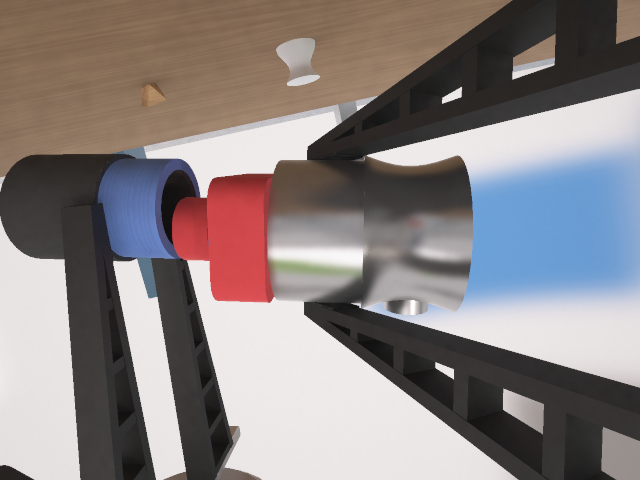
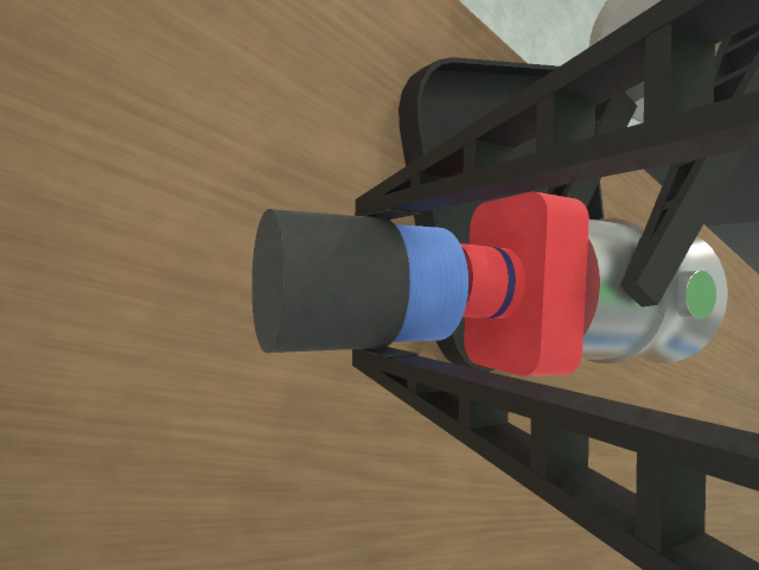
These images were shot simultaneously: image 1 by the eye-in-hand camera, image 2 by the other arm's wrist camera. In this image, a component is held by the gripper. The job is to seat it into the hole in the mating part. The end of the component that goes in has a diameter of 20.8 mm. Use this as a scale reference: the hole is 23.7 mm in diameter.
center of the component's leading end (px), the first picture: (185, 228)
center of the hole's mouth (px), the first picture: (180, 209)
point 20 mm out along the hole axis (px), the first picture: (239, 209)
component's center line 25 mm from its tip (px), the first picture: (259, 230)
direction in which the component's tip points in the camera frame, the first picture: [-1.00, -0.02, 0.09]
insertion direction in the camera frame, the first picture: [-0.99, -0.02, 0.13]
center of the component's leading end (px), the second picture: (452, 279)
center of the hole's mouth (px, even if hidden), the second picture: (435, 284)
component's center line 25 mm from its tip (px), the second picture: (521, 284)
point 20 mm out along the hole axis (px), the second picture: (490, 285)
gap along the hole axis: 2 mm
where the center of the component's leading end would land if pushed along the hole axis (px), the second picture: (447, 279)
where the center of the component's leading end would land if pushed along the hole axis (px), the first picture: (180, 228)
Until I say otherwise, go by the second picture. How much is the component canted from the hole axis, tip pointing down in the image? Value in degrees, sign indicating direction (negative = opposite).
-2
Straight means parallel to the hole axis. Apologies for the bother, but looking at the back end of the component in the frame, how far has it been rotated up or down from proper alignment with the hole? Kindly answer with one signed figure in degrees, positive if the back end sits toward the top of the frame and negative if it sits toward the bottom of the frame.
-2°
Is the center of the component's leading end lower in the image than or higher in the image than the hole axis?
higher
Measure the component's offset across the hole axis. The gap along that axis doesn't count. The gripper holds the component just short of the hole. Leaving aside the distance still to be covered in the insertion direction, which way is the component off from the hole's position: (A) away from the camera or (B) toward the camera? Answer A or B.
B
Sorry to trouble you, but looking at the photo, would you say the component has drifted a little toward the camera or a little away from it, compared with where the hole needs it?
toward
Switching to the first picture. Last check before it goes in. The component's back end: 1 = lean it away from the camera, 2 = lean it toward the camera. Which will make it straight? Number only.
2
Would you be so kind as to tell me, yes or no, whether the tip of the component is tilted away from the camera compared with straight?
No
